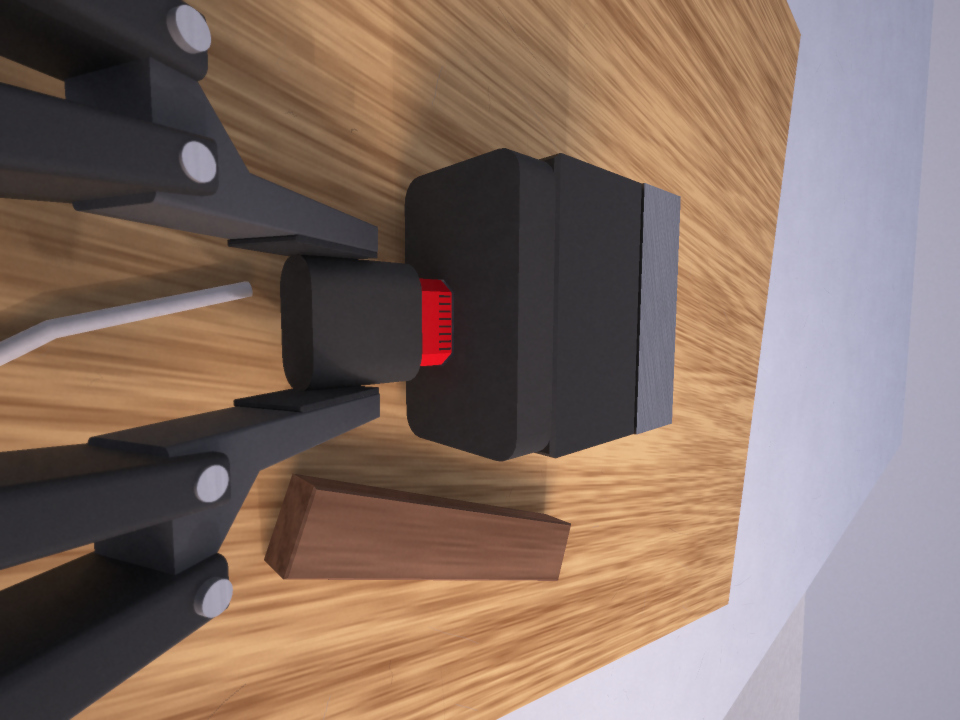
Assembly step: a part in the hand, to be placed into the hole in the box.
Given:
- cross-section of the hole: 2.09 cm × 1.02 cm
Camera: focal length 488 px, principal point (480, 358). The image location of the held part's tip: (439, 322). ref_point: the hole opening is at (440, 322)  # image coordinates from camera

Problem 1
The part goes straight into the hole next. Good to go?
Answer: Yes. It's lined up and straight, so push it straight in.
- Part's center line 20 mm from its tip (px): (366, 323)
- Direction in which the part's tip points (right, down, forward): [0.73, -0.06, 0.68]
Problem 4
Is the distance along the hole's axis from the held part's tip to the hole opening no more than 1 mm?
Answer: Yes
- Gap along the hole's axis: 0.2 mm
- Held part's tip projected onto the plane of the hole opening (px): (440, 322)
